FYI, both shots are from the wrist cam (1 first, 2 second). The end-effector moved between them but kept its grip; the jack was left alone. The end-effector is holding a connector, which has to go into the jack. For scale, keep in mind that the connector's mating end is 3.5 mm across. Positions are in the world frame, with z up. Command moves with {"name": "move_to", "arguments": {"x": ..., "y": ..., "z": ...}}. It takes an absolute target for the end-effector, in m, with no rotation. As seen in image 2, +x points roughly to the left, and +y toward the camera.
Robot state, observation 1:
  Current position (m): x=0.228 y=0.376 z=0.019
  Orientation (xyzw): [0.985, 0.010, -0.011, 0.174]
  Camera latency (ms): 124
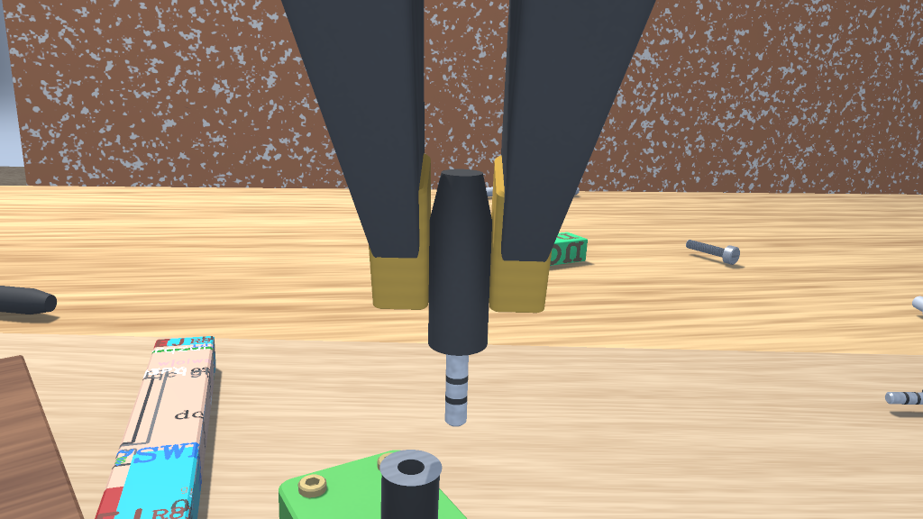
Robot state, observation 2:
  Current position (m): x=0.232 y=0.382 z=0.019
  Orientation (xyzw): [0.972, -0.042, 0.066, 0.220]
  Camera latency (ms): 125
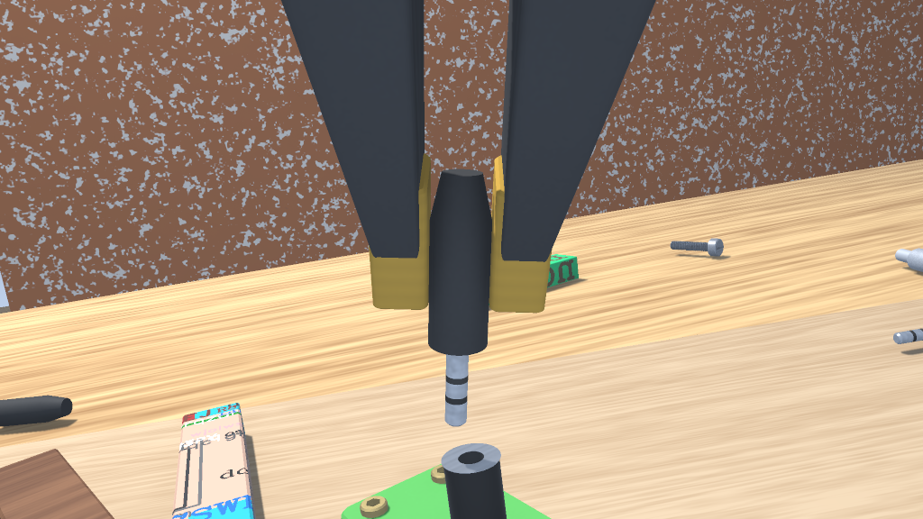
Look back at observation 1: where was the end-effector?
x=0.228 y=0.376 z=0.019

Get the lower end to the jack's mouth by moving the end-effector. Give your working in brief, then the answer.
Now at x=0.232 y=0.382 z=0.019
Move by x=-0.002 y=0.000 z=-0.006
x: 0.232 - 0.002 = 0.230
y: 0.382 + 0.000 = 0.382
z: 0.019 - 0.006 = 0.013
So: {"name": "move_to", "arguments": {"x": 0.230, "y": 0.382, "z": 0.013}}

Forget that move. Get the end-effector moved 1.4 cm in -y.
{"name": "move_to", "arguments": {"x": 0.232, "y": 0.368, "z": 0.019}}
